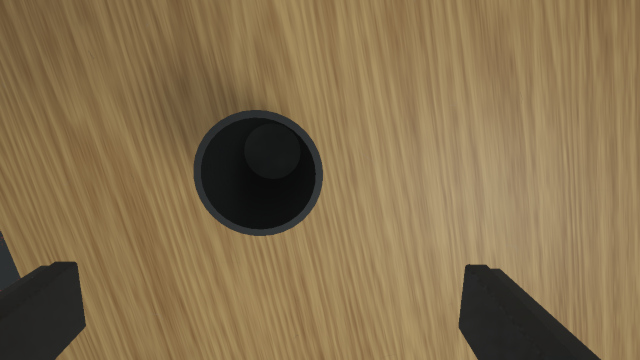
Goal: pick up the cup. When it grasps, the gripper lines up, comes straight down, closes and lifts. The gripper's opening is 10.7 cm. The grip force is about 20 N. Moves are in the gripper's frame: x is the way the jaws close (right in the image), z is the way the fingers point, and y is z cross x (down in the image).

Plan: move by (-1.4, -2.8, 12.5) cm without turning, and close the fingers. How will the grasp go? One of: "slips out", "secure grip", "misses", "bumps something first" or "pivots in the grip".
secure grip

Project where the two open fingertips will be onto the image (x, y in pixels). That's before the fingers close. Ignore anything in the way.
(175, 136) and (361, 139)

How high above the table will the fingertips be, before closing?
2.8 cm
